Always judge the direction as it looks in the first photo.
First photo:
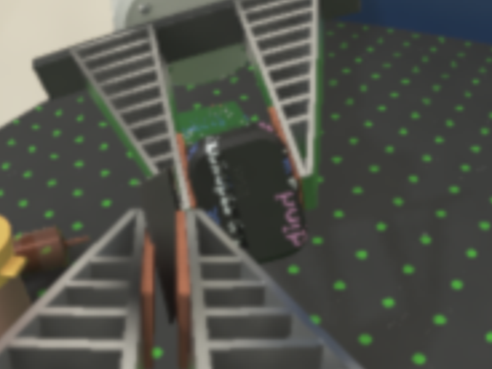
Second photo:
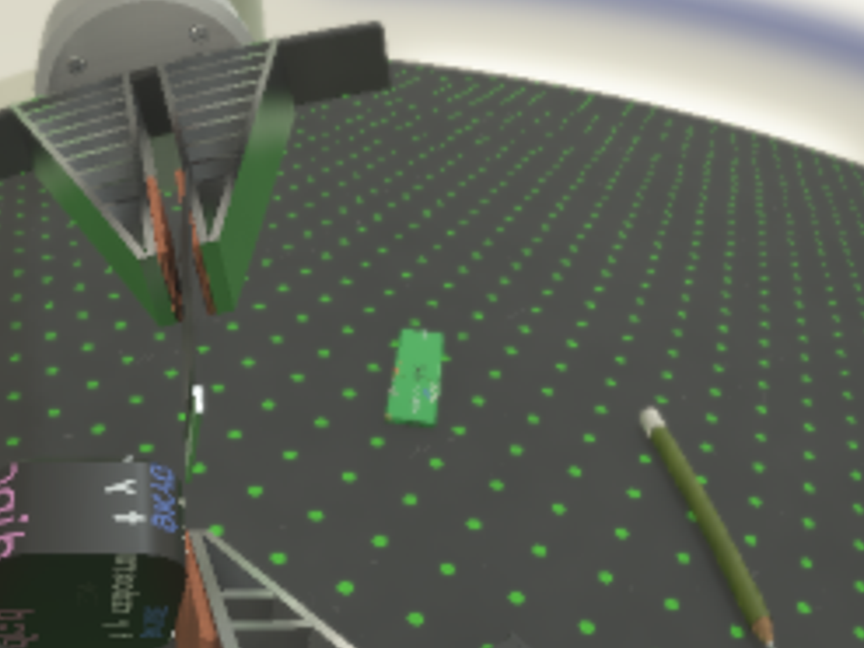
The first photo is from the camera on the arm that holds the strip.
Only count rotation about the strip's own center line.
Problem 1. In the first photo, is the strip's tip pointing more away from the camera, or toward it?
Away
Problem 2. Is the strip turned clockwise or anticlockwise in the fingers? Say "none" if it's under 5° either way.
Anticlockwise
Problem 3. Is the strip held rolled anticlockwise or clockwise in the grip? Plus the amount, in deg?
Anticlockwise, 13°
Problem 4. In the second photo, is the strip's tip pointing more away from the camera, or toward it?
Toward
